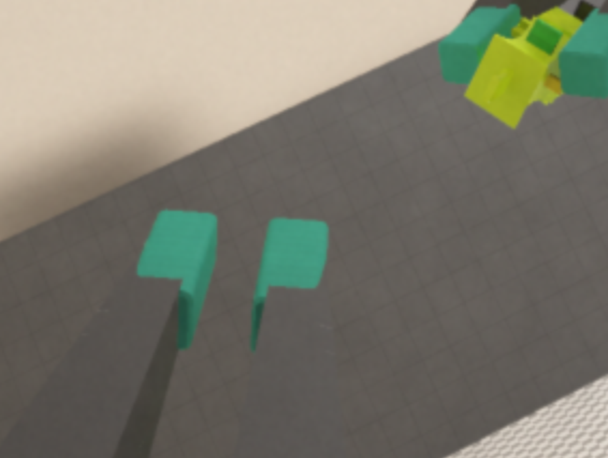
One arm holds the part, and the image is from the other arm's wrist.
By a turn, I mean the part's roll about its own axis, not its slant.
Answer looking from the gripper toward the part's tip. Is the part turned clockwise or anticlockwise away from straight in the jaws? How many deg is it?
28 deg anticlockwise
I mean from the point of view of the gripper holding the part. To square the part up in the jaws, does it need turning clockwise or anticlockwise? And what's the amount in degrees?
28 deg clockwise
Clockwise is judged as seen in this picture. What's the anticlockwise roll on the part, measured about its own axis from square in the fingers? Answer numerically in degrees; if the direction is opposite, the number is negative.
-28
